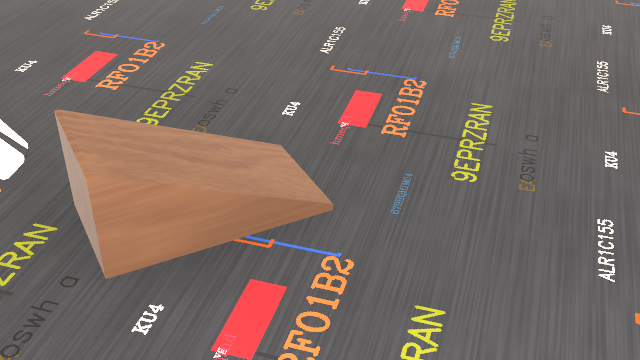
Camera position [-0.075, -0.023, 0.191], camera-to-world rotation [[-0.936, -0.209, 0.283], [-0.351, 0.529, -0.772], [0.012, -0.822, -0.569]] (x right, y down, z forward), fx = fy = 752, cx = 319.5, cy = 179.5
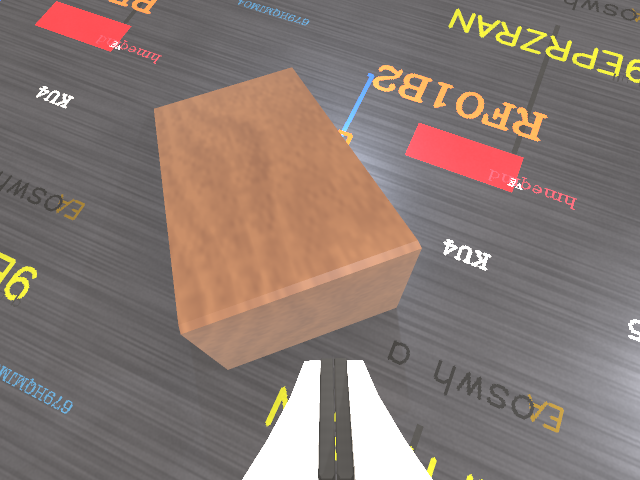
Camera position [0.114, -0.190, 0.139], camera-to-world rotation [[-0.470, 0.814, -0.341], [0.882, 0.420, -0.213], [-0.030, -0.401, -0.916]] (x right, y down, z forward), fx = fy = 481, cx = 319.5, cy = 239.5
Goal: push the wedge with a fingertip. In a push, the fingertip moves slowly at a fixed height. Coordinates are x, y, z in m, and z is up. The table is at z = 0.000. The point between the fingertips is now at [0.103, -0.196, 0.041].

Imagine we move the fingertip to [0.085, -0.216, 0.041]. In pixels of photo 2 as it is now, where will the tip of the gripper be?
[290, 261]

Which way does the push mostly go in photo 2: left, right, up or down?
up

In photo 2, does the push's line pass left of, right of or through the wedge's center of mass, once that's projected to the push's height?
Through it

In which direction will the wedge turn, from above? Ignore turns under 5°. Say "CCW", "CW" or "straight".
straight

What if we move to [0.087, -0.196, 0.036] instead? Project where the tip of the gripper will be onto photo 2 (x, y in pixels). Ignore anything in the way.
[367, 317]

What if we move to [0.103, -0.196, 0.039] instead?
[334, 382]
